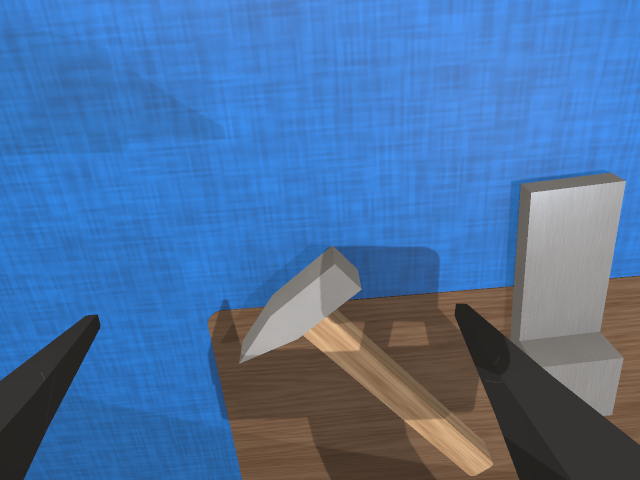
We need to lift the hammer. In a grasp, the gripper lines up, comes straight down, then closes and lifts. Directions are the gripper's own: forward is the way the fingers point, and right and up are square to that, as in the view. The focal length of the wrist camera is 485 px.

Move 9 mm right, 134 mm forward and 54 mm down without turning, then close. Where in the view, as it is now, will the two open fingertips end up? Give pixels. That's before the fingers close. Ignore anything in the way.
(216, 261) and (397, 256)

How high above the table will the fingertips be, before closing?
9 mm

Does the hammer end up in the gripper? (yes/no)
no
